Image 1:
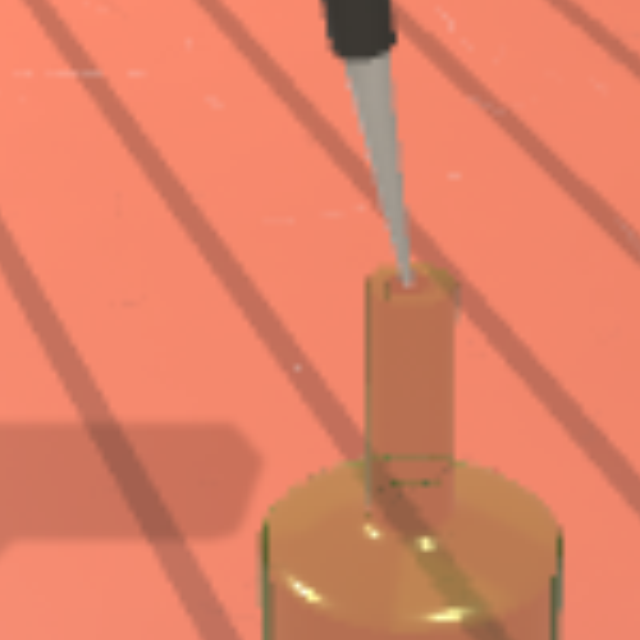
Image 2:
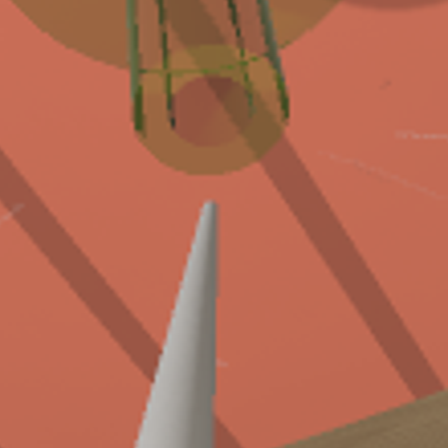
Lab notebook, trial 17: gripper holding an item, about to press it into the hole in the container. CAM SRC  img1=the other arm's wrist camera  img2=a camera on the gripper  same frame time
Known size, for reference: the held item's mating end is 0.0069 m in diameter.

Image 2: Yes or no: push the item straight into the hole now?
No. Tilt the item's rear end 9.4° right, pivoting on its tip. Move the item 1.1 mm right and 7.6 mm to the near side. Then push it straight in.
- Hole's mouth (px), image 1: (410, 283)
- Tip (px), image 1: (408, 284)
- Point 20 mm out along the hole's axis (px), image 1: (410, 162)
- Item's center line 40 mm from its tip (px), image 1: (362, 36)
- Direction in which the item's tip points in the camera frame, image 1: [0.18, 0.94, 0.29]
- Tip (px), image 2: (210, 206)
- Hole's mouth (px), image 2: (211, 111)
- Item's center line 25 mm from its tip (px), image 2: (181, 403)
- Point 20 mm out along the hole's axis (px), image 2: (230, 251)
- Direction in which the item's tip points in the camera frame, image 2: [0.08, -0.45, 0.89]
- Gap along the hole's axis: 3.8 mm
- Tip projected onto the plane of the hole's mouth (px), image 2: (207, 181)
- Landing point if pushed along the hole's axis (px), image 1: (408, 307)
